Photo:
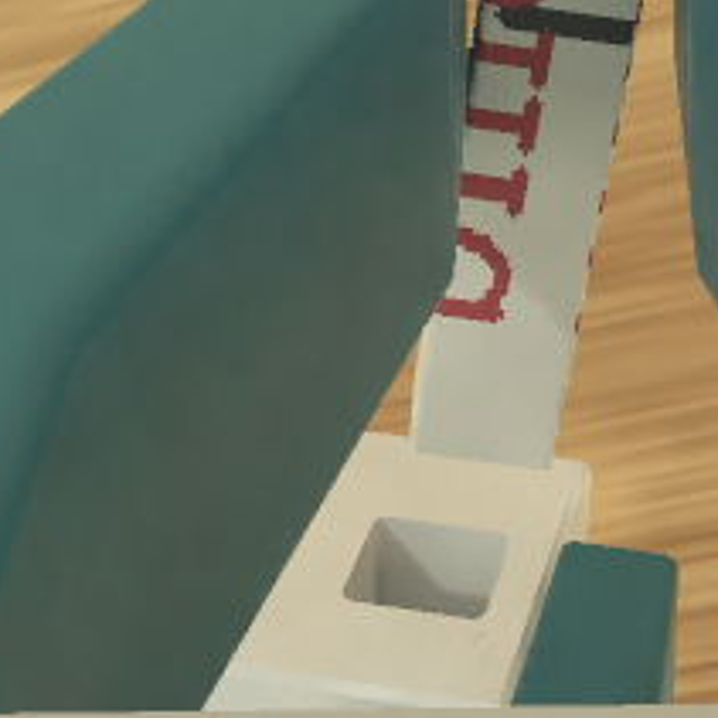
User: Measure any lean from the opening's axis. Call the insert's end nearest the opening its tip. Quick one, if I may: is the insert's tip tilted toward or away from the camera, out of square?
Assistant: Away
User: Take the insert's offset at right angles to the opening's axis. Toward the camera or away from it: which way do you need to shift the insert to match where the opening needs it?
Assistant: Away
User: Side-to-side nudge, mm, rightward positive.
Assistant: -3.5 mm
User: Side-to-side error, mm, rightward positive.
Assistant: 3.5 mm
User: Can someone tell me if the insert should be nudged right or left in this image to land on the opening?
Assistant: It should be nudged left.
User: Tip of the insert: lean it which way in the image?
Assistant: Right
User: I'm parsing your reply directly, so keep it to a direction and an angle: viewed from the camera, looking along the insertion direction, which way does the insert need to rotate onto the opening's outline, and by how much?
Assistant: clockwise 11°
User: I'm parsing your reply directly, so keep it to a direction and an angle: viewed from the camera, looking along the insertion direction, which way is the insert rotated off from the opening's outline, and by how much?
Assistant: counterclockwise 11°
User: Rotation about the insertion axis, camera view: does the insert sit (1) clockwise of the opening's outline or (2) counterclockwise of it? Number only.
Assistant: 2
